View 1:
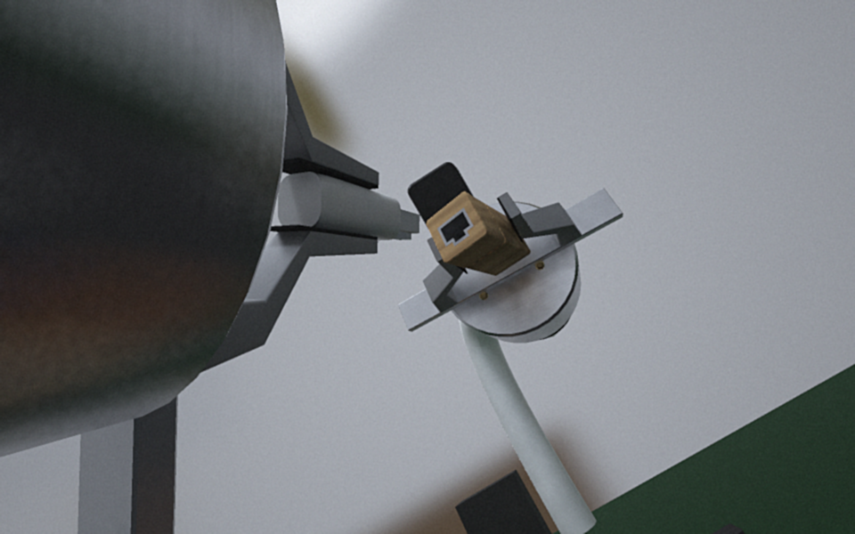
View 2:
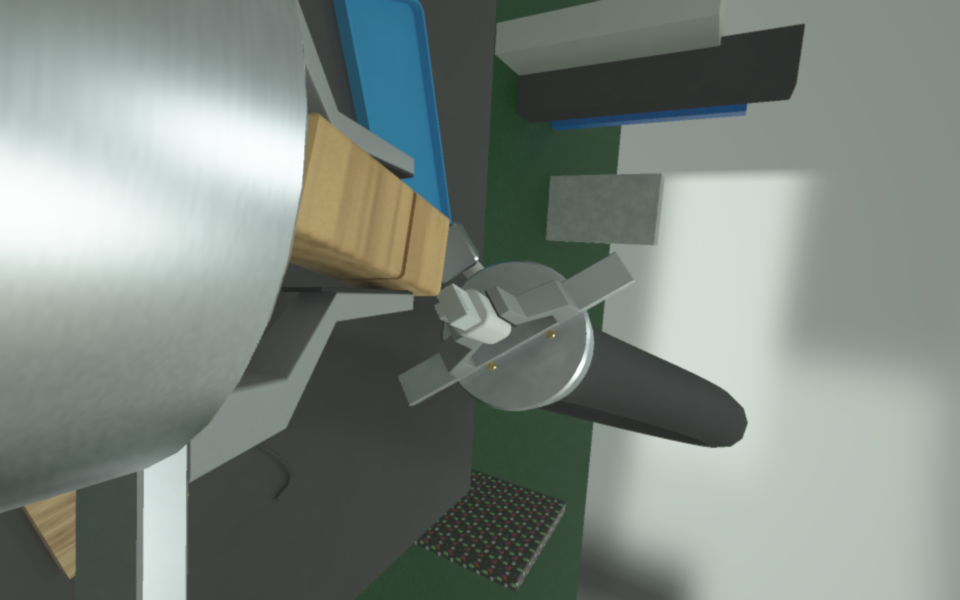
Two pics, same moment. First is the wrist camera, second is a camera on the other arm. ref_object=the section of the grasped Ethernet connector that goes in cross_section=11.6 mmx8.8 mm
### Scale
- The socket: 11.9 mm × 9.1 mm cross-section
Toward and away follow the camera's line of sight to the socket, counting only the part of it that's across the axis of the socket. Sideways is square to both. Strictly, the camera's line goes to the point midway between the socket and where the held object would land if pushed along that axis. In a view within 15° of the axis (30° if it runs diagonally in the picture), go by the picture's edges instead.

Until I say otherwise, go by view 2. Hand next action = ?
Tilt the grasped Ethernet connector's back end 9 deg nearer to the camera, pivoting on its leading end. Turn it 33 deg anticlockwise, as seen from its back end. Move the grasped Ethernet connector 7 mm toward the top of the picture and 4 mm further from the camera. Then slide it straight in.
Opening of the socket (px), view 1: (454, 227)
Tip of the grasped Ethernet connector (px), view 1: (405, 224)
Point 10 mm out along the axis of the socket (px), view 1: (441, 221)
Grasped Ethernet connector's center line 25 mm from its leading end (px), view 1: (363, 215)
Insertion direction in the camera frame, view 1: [0.57, 0.13, 0.81]
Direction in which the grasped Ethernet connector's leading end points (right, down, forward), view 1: [0.47, 0.02, 0.88]
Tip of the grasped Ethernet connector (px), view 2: (451, 303)
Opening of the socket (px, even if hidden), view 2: (412, 257)
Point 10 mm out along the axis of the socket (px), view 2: (431, 268)
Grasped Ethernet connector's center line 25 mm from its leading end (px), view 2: (475, 315)
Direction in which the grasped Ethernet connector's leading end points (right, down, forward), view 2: [-0.29, -0.19, -0.94]
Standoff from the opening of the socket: 22 mm
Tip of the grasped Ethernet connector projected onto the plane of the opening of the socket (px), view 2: (410, 284)
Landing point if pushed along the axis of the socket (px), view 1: (439, 236)

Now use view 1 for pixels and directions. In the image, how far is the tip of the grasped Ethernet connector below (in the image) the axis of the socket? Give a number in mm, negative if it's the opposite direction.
6

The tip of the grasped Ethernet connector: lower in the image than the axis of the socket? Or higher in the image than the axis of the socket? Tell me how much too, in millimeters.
6 mm lower
